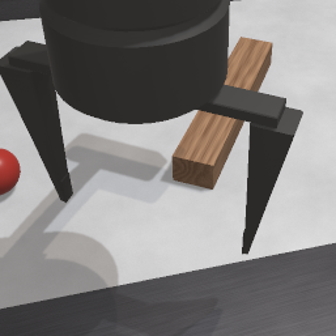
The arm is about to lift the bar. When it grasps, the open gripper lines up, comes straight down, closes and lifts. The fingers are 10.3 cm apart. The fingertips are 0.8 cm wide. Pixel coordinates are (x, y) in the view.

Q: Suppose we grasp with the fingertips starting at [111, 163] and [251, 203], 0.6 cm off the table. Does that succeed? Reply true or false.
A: false
